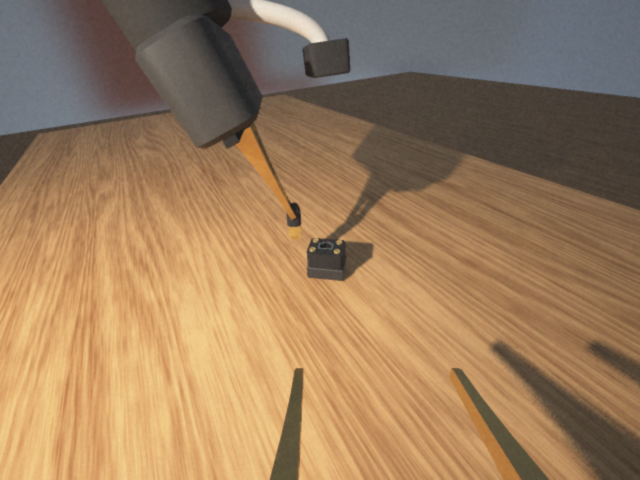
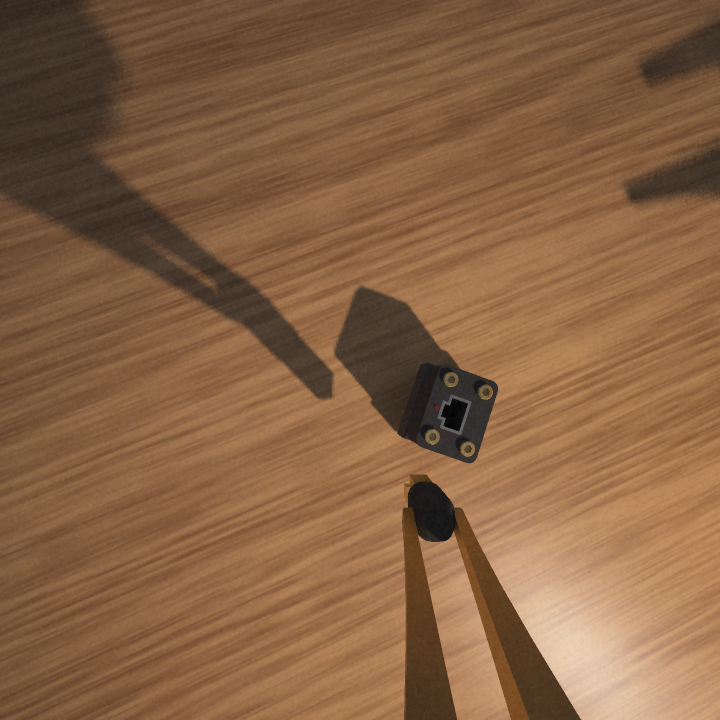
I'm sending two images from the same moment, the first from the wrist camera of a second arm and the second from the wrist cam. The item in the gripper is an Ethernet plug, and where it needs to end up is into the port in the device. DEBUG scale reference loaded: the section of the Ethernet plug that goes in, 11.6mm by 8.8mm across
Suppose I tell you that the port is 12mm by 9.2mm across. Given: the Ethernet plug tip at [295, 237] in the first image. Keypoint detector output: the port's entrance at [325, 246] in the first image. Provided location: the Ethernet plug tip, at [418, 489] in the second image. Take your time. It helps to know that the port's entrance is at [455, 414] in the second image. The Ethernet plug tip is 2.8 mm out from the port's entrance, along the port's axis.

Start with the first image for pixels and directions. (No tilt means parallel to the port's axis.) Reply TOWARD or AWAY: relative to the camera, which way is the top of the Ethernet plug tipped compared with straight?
AWAY

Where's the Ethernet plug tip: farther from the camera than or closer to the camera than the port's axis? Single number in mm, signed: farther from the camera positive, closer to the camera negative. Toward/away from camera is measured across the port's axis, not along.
14.5

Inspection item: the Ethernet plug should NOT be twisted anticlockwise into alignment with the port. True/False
True

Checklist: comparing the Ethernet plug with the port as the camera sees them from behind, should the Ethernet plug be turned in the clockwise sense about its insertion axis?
Yes

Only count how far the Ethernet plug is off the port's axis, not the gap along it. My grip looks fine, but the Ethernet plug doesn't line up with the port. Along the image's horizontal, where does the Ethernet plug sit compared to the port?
To the left of it.

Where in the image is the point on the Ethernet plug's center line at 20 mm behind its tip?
[293, 219]

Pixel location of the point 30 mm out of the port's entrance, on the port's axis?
[324, 219]

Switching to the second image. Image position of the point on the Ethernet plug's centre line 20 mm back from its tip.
[428, 506]

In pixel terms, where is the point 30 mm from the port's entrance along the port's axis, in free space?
[489, 423]

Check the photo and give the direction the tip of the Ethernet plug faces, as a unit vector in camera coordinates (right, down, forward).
[0.00, 0.09, 1.00]

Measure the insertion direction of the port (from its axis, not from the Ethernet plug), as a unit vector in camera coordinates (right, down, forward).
[-0.09, 0.06, 0.99]

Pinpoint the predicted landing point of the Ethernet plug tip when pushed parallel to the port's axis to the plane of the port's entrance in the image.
[416, 487]

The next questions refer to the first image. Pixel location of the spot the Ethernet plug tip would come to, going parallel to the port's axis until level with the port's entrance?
[295, 239]
